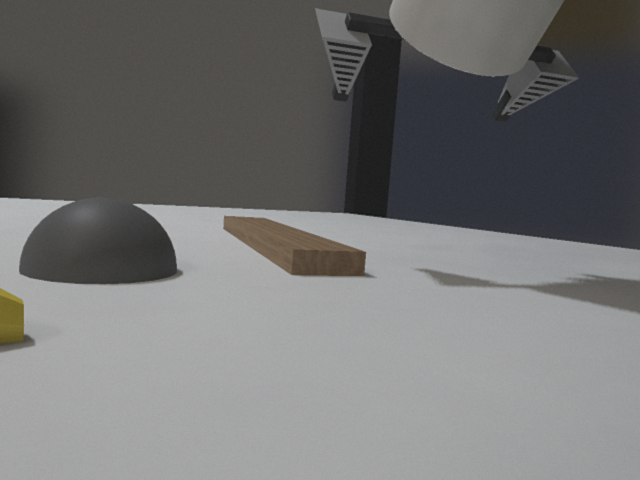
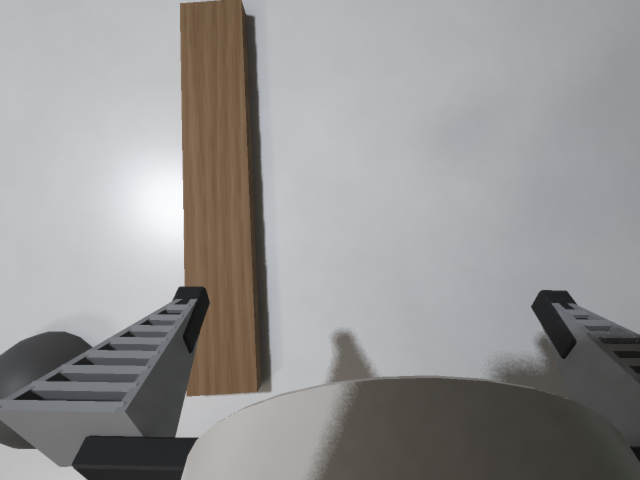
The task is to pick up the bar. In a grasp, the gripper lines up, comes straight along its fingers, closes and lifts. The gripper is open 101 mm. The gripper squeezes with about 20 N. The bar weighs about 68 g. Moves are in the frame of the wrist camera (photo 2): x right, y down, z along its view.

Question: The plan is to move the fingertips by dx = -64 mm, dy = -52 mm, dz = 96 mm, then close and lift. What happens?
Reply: It's held firmly, and lifts cleanly.

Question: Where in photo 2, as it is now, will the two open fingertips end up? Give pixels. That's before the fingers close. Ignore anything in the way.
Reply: [153, 181] and [323, 182]

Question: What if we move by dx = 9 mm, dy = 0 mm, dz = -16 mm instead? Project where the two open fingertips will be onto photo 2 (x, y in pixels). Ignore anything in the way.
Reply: [220, 304] and [606, 309]

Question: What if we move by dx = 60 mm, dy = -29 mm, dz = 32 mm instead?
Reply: [381, 211] and [635, 213]

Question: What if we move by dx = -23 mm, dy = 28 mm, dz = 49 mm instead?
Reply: [191, 339] and [414, 342]

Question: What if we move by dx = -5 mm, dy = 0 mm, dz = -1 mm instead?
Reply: [191, 295] and [520, 299]

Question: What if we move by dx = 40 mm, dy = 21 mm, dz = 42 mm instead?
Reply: [331, 326] and [565, 330]

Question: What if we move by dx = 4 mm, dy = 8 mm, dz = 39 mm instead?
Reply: [248, 298] and [487, 301]
